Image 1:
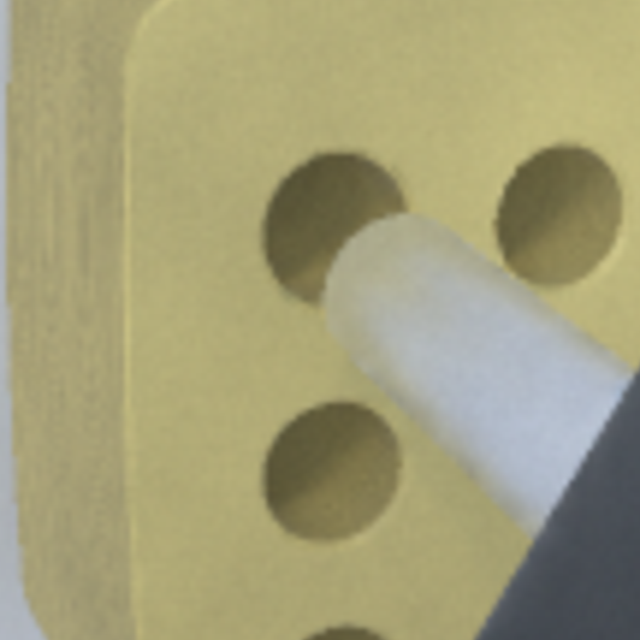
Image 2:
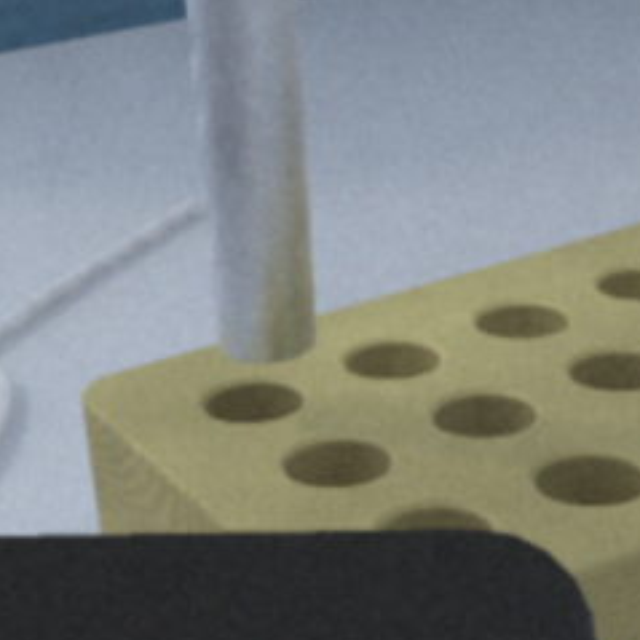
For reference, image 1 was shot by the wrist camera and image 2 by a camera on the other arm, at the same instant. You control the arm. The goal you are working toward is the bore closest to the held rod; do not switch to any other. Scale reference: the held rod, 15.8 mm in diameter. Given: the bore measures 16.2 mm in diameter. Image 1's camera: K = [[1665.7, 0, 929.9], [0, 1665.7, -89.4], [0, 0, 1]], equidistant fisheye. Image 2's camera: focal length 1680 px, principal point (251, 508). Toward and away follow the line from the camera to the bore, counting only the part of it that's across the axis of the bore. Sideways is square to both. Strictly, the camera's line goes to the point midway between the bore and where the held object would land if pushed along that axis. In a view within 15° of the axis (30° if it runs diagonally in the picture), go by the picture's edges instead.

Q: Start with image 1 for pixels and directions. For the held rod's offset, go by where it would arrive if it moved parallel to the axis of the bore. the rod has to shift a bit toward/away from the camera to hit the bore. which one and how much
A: toward, 3 mm

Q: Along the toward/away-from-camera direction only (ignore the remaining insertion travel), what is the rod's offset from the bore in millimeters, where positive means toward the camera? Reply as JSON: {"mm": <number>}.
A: {"mm": -3}

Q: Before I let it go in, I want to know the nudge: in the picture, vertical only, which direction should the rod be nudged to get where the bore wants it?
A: Up

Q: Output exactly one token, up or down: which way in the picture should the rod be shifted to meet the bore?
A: up
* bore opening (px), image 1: (340, 232)
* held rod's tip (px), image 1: (399, 291)
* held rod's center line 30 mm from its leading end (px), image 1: (544, 419)
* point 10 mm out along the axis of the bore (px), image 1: (380, 259)
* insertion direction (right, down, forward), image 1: [-0.68, -0.09, 0.73]
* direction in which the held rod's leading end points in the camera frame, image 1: [-0.65, -0.17, 0.74]
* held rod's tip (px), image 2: (266, 339)
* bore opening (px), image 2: (254, 399)
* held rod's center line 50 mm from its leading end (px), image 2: (244, 27)
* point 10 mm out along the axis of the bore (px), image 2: (249, 342)
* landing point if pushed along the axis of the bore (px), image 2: (272, 402)
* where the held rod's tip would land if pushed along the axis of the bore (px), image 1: (354, 260)
